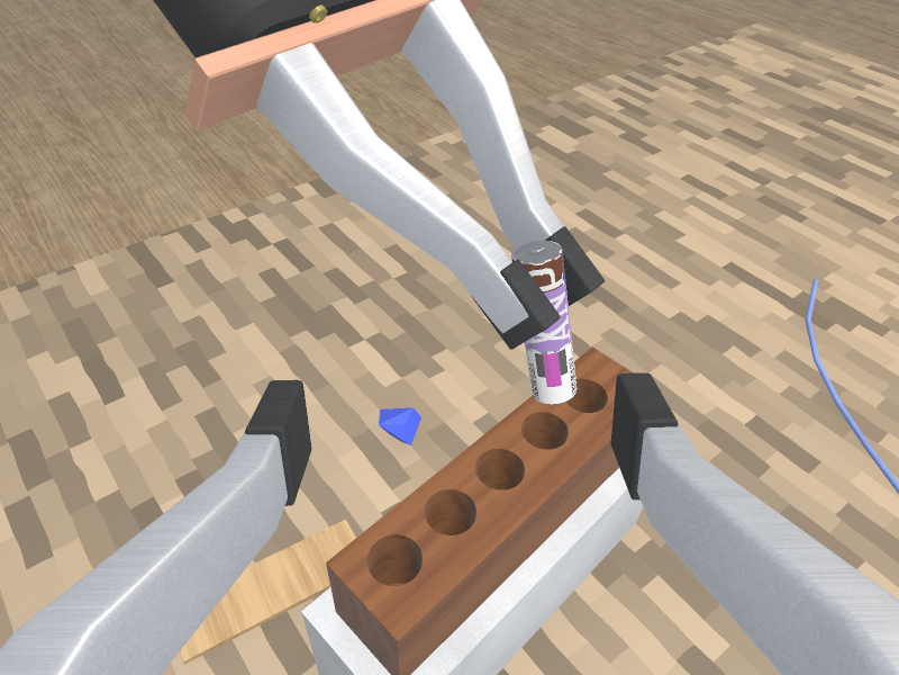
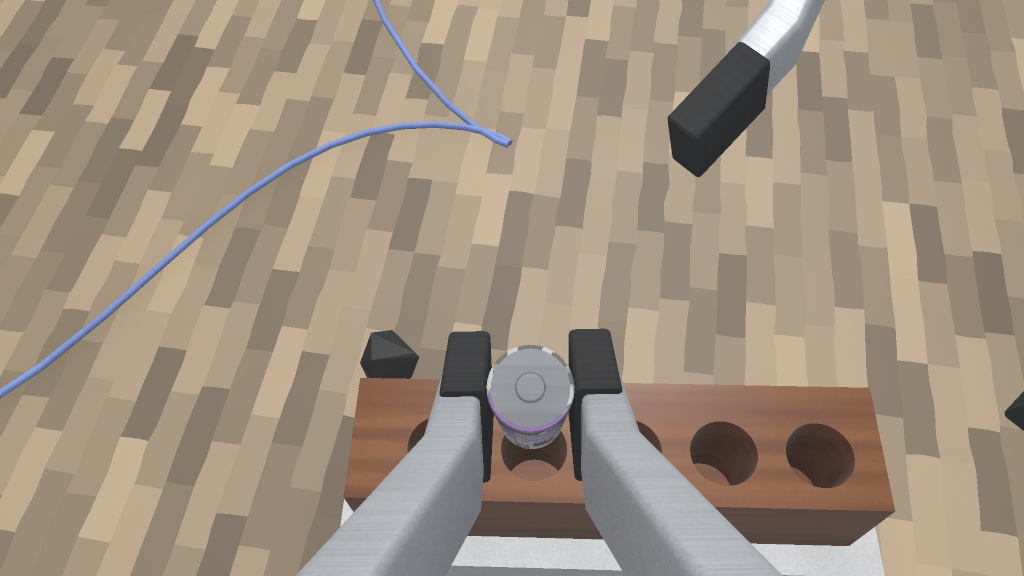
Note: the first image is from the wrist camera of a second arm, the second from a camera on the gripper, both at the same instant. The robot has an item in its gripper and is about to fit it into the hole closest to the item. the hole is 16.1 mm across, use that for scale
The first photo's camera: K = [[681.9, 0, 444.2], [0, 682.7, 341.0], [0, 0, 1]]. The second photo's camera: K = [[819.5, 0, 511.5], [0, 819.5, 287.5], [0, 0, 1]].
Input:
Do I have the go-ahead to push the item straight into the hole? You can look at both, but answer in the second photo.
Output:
No. Swing the item's rear end 17 degrees to the far side, pivoting on its lower end. Then guide it straight in.
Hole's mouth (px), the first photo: (544, 430)
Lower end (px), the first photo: (554, 390)
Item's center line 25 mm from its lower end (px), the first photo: (546, 325)
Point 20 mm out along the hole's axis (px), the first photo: (552, 391)
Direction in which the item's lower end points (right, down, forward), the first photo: [0.19, 0.82, 0.54]
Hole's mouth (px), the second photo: (534, 448)
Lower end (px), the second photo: (531, 416)
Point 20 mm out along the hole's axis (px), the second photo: (533, 417)
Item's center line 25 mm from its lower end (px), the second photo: (530, 404)
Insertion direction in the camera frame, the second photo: [0.03, 0.51, 0.86]
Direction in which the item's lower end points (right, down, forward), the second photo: [0.03, 0.24, 0.97]
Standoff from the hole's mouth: 20 mm
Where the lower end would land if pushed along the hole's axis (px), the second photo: (532, 447)
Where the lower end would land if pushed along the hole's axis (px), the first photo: (546, 429)
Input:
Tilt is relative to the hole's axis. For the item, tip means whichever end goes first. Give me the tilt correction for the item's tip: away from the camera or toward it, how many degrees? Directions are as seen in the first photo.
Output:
Away from the camera, 8°
